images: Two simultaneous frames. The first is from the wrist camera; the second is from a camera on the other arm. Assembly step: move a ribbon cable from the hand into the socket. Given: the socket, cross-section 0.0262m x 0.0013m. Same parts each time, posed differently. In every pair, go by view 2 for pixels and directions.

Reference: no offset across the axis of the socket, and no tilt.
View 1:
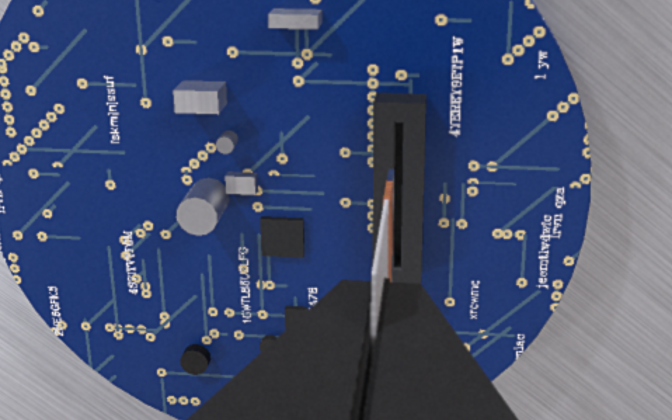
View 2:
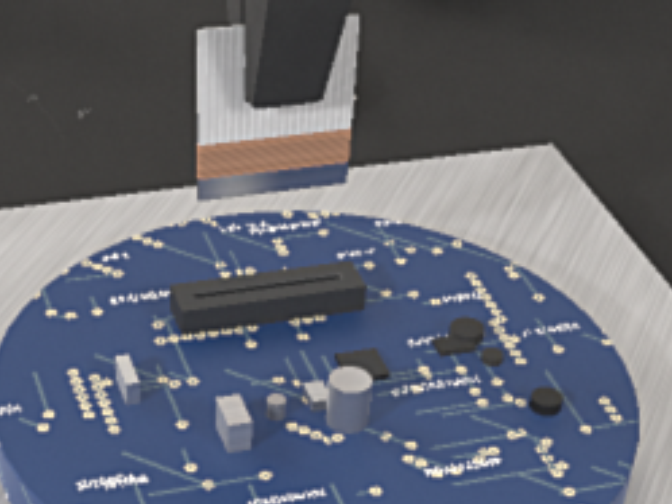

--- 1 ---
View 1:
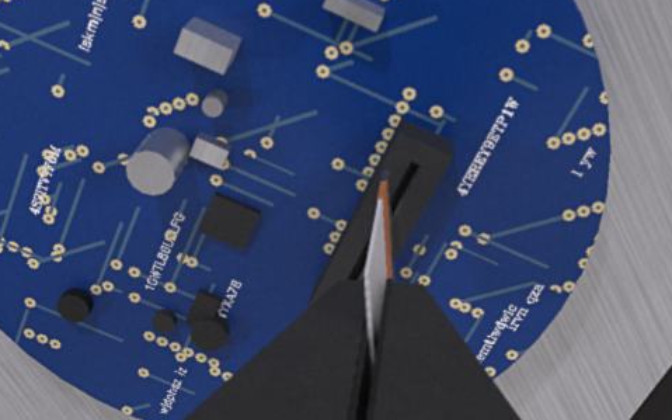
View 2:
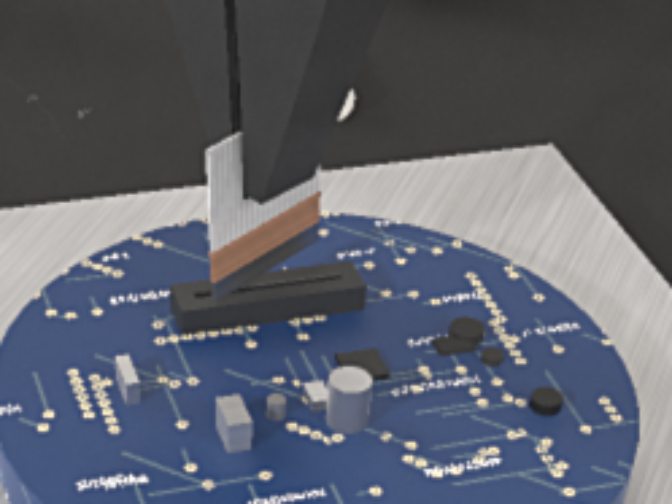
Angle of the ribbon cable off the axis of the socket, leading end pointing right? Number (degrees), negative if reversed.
3
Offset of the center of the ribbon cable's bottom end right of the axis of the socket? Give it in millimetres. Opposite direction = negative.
-0.4
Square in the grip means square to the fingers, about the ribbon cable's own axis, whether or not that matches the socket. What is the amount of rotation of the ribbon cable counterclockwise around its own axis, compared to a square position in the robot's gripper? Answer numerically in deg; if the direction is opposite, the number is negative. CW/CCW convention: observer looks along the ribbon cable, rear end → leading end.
3
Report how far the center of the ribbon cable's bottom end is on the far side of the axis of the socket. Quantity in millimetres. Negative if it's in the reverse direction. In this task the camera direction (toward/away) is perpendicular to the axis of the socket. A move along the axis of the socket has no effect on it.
2.5

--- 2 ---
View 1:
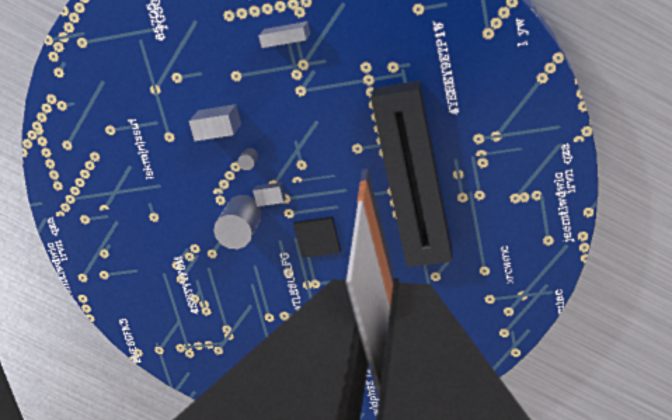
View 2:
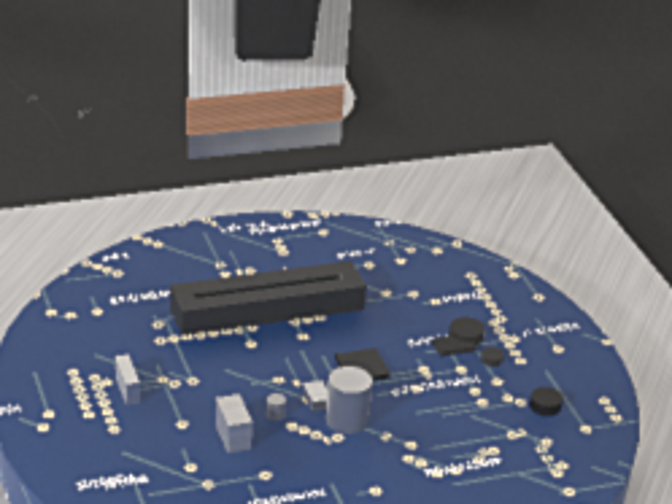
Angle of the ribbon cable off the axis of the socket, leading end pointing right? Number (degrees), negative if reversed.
0
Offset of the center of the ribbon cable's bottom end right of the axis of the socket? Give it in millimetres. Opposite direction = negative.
-1.6
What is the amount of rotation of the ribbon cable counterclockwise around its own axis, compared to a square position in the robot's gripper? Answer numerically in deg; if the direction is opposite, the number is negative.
13
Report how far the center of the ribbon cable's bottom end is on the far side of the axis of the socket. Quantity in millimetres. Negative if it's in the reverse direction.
-2.5
